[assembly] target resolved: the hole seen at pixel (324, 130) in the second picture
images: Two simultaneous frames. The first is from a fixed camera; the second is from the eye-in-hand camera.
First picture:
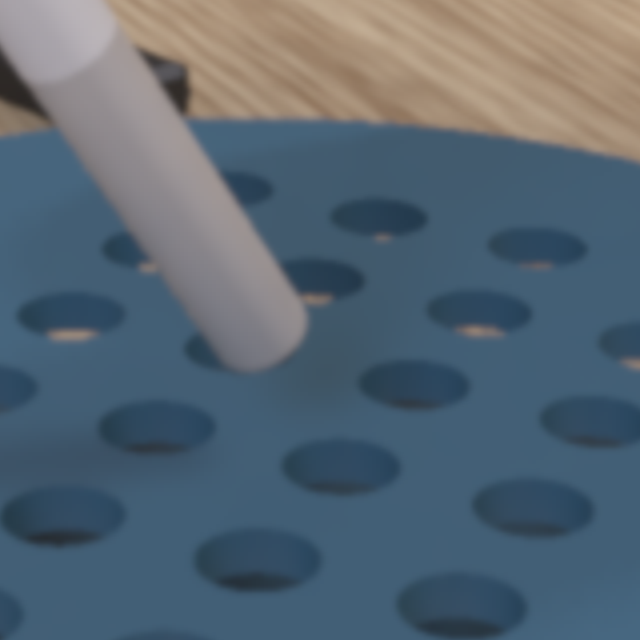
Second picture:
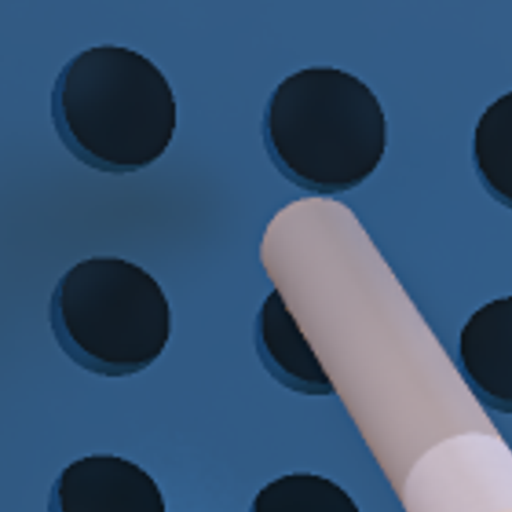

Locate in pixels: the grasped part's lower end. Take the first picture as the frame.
[265, 338]
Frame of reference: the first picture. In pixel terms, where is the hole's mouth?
[341, 466]
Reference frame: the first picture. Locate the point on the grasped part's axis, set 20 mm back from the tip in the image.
[171, 199]
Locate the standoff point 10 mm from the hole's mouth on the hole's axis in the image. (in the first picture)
[343, 377]
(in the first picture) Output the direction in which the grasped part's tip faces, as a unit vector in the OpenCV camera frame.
[0.38, 0.63, 0.67]
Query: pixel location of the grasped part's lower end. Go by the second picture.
[308, 240]
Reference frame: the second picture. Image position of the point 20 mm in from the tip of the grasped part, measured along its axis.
[379, 353]
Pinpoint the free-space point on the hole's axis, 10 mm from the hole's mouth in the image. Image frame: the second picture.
[311, 146]
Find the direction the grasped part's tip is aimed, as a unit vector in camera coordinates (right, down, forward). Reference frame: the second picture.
[-0.40, -0.62, 0.67]
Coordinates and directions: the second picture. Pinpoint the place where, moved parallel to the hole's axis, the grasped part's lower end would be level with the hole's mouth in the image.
[325, 215]
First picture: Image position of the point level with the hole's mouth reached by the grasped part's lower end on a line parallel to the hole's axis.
[264, 452]
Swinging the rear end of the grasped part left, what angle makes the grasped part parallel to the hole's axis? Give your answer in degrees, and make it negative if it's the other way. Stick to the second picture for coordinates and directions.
24
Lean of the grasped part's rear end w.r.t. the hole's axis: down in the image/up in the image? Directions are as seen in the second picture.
Down
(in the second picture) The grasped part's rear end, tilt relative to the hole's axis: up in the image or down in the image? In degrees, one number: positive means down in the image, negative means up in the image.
20
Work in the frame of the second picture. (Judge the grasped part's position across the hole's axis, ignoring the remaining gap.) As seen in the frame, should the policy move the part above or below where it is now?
Above
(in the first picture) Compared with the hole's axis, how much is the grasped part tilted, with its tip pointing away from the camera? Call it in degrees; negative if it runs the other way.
18
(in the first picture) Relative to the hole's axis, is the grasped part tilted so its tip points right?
Yes
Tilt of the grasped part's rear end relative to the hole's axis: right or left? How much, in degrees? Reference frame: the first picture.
26 degrees left
